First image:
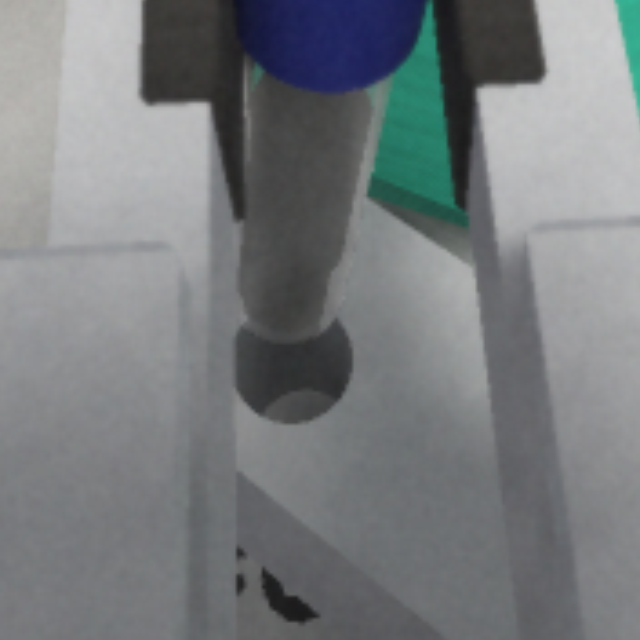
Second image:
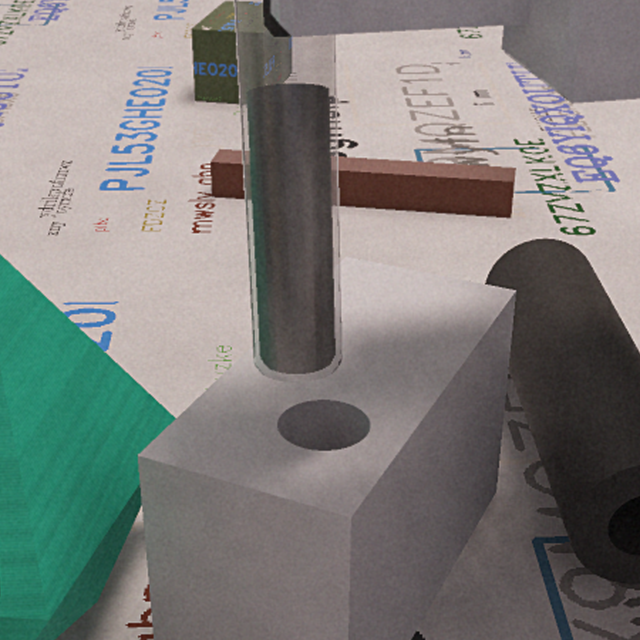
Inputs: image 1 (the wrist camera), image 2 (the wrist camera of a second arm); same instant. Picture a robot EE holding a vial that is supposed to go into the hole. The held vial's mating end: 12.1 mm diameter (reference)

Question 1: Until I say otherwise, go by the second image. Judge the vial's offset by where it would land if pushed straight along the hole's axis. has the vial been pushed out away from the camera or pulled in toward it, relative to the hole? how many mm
pulled in toward the camera, 1 mm
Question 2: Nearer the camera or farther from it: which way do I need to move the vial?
Farther from it.
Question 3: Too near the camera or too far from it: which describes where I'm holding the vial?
Too near the camera.
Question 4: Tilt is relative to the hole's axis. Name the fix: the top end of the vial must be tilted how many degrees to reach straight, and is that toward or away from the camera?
6.7 degrees toward the camera
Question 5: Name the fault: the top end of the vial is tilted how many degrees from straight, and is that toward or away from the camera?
6.7 degrees away from the camera
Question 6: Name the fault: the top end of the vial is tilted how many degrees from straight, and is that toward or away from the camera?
6.7 degrees away from the camera
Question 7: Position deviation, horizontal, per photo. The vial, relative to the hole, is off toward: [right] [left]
Left
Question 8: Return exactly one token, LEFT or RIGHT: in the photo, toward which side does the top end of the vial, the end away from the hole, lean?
LEFT
